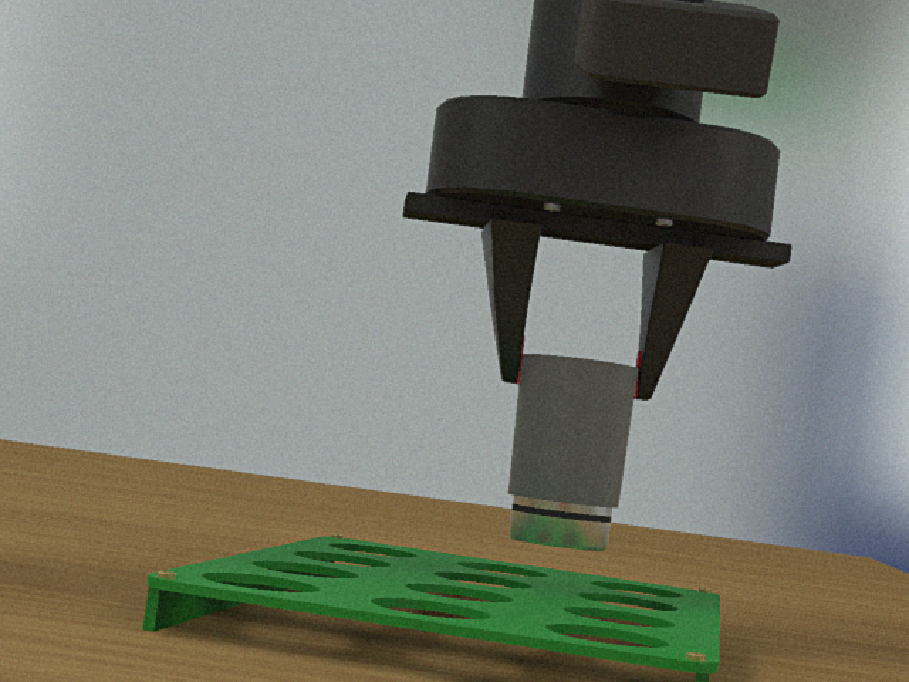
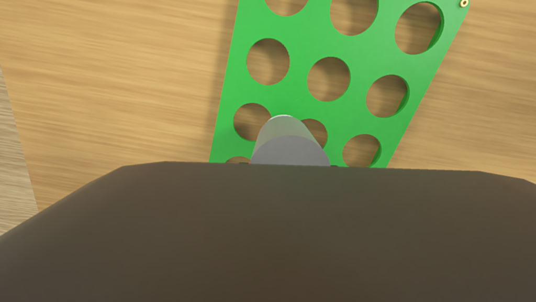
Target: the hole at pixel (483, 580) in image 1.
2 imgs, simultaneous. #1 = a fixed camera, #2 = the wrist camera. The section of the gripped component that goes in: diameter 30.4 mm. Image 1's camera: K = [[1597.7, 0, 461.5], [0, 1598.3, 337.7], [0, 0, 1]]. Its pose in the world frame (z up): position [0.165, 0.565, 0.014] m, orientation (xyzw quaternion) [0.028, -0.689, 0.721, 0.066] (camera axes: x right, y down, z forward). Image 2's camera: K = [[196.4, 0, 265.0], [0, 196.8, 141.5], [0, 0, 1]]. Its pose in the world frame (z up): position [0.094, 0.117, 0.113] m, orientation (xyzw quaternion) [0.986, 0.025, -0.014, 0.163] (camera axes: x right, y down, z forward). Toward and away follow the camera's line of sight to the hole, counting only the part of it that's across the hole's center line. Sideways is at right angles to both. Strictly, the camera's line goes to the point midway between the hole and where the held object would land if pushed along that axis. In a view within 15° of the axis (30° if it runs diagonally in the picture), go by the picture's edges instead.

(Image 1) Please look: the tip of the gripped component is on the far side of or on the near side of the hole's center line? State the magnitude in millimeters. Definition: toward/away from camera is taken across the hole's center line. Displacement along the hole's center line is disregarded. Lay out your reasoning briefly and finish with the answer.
Image 1: leading end at (557, 544), hole at (483, 580)
Image 2: leading end at (282, 135), hole at (307, 137)
Let g be the gap along the axis, d the offset away from image 1's camera, and s the offset to the right in image 1
s ≈ 21.3 mm
In image 1 it looks 13.7 mm out along the axis: 1.0 g + 0.1 d = 13.7
In image 2 it looks -10.0 mm out along the axis: 0.34 g + 0.72 d - 0.6 s = -10.0
Solving: g = 14.0 mm, d = -2.7 mm
=> near side, 2.7 mm
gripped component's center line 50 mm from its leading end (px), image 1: (577, 381)
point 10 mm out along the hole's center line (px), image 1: (487, 547)
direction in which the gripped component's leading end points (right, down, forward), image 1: [-0.13, 0.99, -0.06]
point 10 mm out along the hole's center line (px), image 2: (310, 142)
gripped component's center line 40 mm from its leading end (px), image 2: (286, 158)
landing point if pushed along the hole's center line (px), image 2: (281, 130)
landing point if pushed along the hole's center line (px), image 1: (551, 590)
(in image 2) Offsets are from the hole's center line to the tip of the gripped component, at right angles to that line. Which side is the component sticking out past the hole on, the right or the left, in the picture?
left
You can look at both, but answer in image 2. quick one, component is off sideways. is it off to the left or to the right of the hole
to the left
